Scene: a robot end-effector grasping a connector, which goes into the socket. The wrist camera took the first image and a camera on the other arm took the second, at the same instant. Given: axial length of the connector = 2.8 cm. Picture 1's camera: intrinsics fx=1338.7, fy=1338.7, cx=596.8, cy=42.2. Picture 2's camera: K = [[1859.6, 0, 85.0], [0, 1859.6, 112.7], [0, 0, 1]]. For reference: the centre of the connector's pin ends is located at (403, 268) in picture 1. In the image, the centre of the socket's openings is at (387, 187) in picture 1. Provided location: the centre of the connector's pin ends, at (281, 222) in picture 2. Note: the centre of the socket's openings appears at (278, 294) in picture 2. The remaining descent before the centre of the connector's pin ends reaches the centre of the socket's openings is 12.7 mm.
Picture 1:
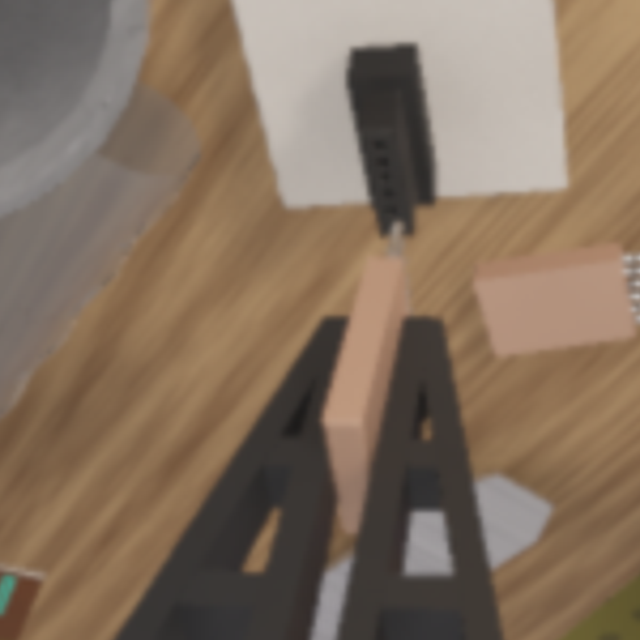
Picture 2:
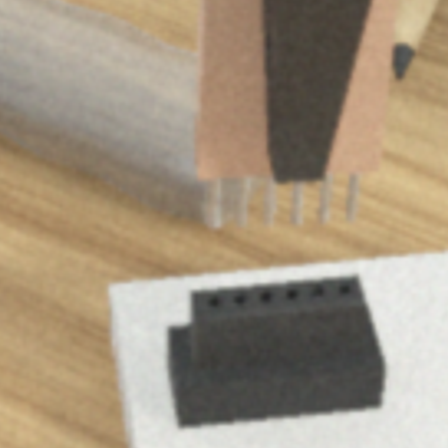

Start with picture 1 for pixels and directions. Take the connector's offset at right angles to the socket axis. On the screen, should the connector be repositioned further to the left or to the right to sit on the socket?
It should be repositioned further to the left.
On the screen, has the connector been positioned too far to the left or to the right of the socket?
It has been positioned too far to the right.
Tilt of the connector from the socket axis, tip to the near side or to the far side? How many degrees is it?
0.5° to the far side
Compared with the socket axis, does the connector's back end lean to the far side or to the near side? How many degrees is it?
0.5° to the near side
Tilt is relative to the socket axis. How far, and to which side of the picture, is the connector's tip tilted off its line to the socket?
6.1° to the right
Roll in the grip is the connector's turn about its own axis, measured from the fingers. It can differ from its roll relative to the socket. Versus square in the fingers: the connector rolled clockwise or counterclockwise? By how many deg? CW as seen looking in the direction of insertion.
0.0°
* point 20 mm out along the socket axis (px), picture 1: (372, 315)
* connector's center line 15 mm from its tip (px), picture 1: (377, 373)
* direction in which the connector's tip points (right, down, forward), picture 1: [0.05, -0.56, 0.82]
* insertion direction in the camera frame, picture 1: [-0.05, -0.58, 0.81]
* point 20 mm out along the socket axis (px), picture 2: (288, 143)
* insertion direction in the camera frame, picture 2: [0.03, 0.75, 0.67]
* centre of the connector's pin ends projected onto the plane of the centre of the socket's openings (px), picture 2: (276, 315)
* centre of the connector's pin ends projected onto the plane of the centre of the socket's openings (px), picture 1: (410, 190)
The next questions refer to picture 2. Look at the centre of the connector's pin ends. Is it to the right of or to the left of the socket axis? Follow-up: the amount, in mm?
0.1 mm left
